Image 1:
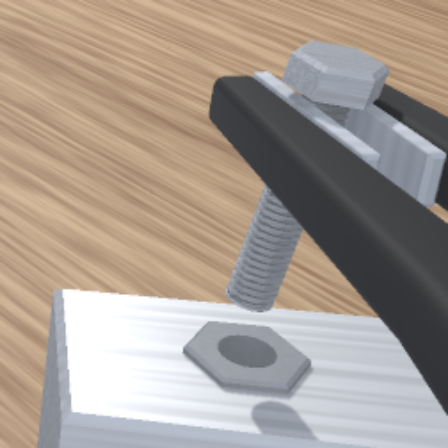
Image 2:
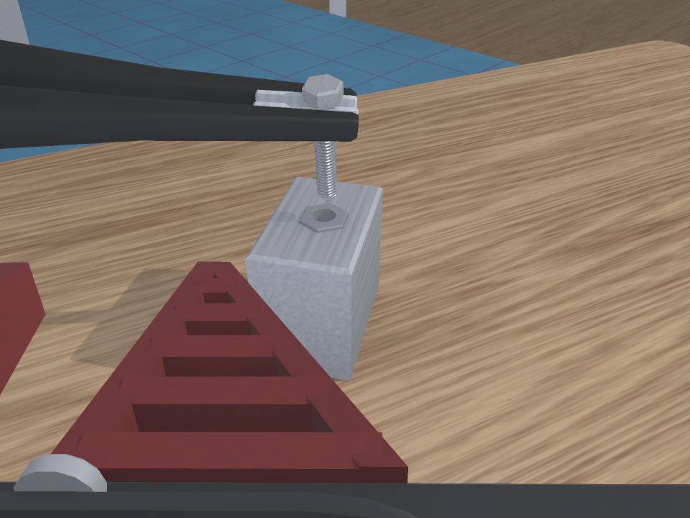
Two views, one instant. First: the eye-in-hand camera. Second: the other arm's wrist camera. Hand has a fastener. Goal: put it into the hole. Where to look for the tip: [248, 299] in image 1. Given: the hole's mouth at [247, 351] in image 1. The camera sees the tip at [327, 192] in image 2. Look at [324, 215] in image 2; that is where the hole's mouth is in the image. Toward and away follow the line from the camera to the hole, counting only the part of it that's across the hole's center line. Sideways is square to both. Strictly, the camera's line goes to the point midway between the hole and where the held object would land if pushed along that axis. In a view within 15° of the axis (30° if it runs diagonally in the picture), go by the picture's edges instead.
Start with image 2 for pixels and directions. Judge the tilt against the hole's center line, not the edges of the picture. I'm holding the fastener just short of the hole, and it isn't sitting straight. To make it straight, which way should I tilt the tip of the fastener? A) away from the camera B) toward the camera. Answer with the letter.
B
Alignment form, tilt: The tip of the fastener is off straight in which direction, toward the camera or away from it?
The tip is off straight by 8.7° away from the camera.
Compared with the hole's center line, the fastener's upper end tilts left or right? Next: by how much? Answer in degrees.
1.0° left
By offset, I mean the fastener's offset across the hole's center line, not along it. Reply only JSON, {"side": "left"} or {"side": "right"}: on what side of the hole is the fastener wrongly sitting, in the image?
{"side": "right"}
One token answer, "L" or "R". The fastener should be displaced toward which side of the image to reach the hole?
L
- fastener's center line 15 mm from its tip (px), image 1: [293, 182]
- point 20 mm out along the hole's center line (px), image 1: [276, 196]
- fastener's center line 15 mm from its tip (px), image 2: [325, 141]
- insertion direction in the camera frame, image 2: [0.00, 0.79, 0.61]
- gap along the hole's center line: 0.006 m
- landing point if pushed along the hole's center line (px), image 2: [327, 214]
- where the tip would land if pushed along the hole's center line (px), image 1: [239, 346]
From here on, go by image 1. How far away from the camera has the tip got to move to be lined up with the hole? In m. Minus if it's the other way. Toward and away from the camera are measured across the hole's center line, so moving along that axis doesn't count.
-0.001
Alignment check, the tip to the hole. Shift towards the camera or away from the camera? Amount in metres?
0.001 m towards
